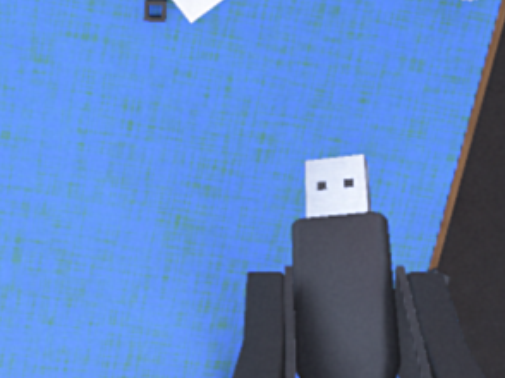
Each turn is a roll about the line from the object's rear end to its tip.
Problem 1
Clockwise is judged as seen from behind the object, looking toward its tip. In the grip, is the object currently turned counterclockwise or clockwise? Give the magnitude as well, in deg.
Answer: 15° counterclockwise
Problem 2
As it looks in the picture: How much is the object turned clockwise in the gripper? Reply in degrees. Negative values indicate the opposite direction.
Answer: -15
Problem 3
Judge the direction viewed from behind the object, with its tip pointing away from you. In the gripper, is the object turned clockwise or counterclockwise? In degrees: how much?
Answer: 15° counterclockwise
